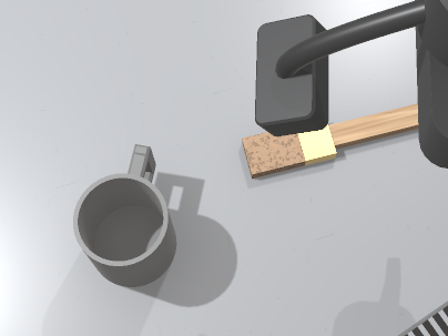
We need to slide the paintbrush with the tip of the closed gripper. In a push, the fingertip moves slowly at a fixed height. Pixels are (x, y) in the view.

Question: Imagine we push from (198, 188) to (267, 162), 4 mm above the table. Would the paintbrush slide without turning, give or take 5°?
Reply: Yes.
